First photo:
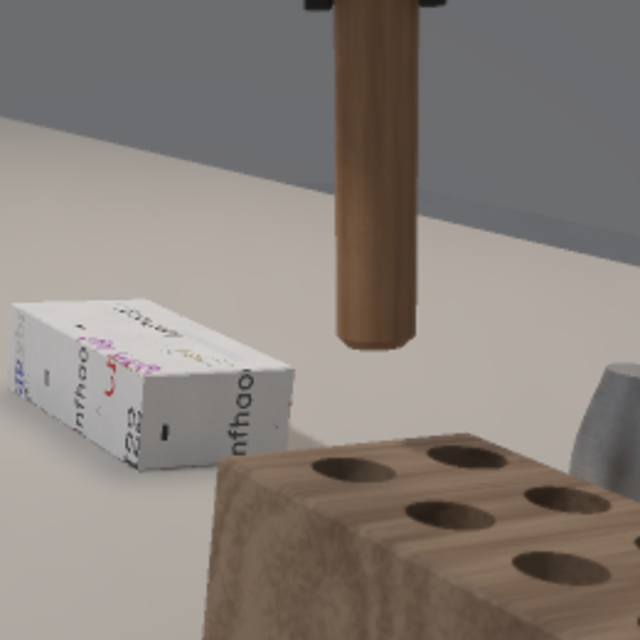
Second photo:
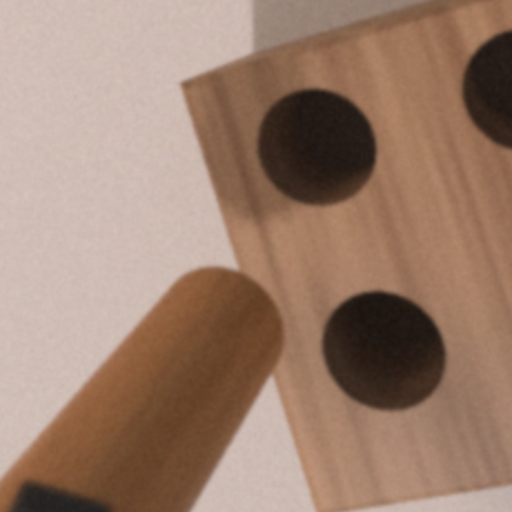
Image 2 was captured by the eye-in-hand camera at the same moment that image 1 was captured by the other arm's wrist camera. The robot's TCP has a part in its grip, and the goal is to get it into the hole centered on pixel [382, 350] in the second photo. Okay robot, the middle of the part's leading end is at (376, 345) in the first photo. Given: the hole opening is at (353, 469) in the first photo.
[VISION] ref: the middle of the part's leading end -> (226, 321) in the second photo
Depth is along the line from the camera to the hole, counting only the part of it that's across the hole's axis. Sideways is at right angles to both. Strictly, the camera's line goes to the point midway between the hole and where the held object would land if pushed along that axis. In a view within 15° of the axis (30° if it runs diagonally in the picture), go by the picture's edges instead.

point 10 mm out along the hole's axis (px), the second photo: (373, 375)
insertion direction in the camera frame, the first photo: [-0.08, 0.93, 0.37]
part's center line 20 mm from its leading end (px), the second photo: (174, 392)
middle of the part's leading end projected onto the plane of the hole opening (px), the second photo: (258, 281)
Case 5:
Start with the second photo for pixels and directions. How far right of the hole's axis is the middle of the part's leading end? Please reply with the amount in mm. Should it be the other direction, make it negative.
-17
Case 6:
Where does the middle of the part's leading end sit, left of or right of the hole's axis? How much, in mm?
17 mm left
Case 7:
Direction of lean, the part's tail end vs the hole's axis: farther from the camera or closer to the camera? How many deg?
7° farther
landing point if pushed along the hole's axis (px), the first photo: (363, 445)
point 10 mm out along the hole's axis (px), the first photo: (360, 416)
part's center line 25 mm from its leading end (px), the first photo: (376, 207)
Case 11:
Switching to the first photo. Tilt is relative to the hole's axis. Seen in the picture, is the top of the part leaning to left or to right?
left
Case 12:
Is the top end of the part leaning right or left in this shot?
Left.
